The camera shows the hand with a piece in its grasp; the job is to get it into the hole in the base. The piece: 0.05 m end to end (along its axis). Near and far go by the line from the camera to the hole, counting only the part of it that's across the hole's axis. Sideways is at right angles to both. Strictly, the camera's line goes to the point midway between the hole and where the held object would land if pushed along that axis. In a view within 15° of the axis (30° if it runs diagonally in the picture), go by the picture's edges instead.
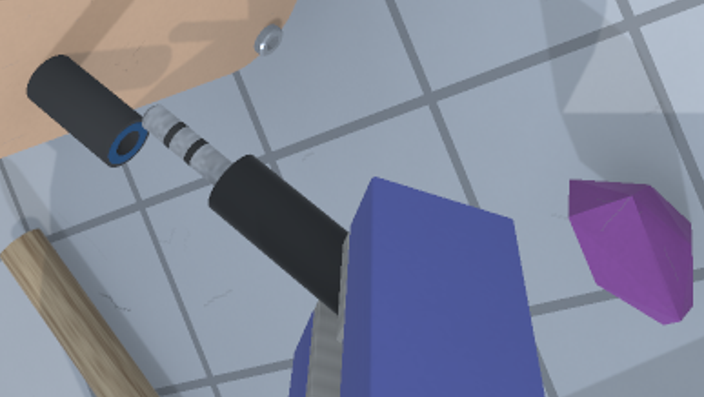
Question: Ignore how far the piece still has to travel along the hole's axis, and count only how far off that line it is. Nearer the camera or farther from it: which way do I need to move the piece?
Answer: Farther from it.

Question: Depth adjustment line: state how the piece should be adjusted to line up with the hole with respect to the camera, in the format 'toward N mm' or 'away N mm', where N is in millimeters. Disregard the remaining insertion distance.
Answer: away 3.3 mm

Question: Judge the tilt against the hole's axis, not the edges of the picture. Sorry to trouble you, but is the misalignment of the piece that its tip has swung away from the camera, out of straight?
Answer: No

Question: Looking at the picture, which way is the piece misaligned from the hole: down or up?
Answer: Up

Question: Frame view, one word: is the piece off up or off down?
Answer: up
